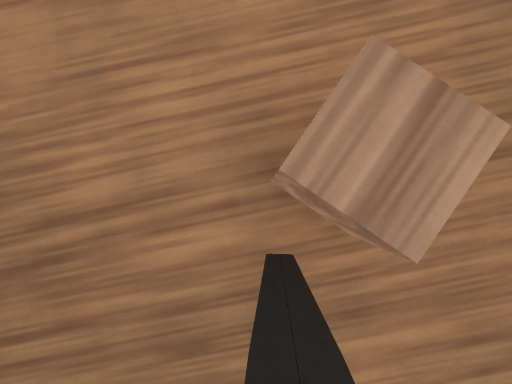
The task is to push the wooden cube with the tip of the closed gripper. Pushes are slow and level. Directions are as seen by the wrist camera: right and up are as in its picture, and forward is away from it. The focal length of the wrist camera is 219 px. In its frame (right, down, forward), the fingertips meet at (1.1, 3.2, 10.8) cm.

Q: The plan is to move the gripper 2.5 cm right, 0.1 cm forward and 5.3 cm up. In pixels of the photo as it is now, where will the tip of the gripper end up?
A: (329, 150)

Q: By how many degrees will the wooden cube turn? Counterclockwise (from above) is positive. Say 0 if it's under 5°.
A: -19

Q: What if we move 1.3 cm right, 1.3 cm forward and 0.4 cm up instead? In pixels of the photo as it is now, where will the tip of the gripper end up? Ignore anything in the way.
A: (299, 244)

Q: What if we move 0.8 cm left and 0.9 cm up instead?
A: (262, 239)

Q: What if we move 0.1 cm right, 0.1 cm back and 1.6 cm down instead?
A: (281, 290)

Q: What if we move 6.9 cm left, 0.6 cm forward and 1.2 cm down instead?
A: (146, 276)
